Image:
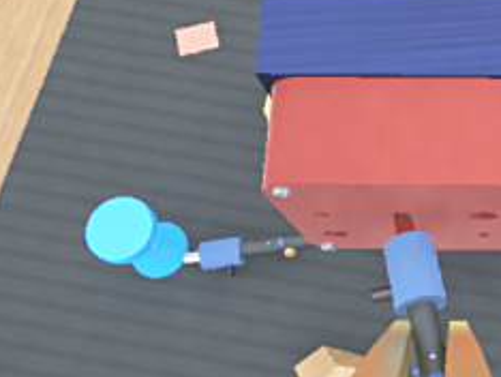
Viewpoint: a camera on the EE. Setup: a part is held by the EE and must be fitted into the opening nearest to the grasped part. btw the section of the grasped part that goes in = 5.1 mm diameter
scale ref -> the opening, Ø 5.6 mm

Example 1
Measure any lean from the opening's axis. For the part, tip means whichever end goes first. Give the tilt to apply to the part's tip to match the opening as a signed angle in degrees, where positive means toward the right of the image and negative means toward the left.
+12°
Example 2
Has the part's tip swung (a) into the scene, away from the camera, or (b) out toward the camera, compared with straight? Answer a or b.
a
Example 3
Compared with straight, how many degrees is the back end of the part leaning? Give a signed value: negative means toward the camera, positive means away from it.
-16°
